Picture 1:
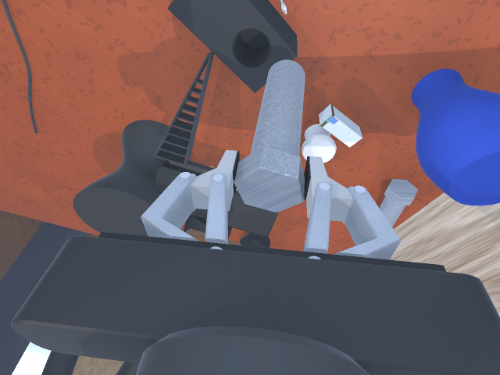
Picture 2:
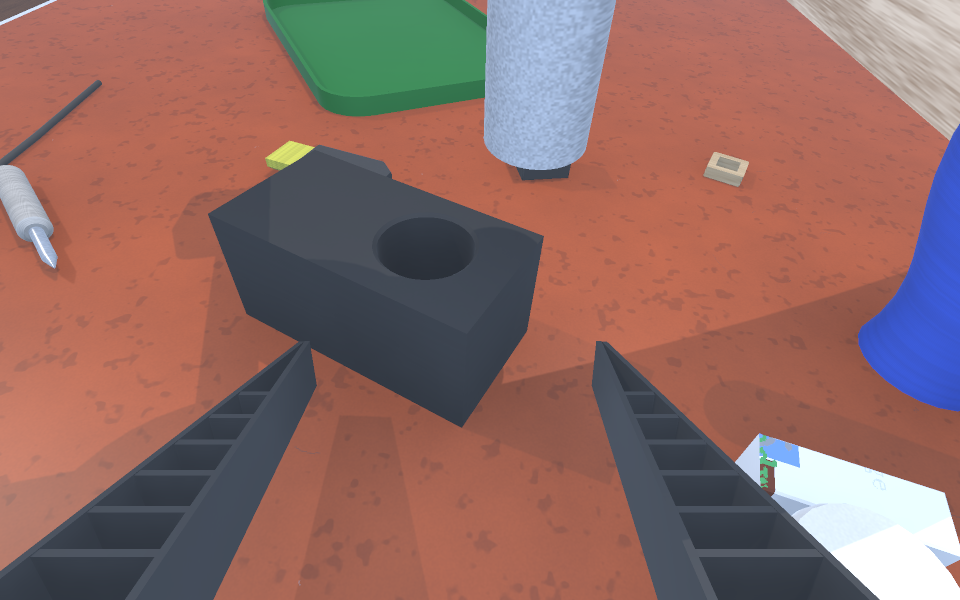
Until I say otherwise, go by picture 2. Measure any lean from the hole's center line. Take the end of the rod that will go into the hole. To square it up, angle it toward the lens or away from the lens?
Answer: Toward the lens

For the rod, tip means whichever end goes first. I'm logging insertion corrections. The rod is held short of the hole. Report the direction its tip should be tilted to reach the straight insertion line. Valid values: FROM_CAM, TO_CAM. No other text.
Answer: TO_CAM

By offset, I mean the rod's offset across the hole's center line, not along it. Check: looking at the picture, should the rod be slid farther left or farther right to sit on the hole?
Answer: Farther left

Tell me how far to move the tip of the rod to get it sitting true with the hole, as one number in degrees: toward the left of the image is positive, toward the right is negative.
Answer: 2°

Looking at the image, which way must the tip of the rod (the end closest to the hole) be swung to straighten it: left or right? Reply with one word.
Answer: left

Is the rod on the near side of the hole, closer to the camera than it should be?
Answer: No
